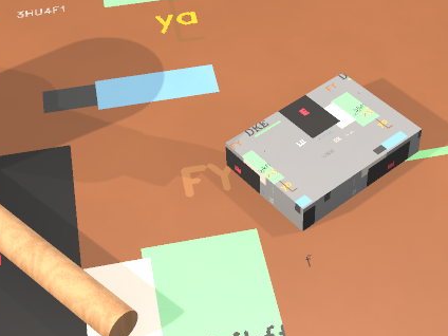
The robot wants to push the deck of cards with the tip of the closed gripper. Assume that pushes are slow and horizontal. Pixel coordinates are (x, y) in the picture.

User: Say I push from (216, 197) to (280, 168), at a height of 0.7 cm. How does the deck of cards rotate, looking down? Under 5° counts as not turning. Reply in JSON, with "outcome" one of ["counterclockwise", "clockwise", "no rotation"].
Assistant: {"outcome": "no rotation"}
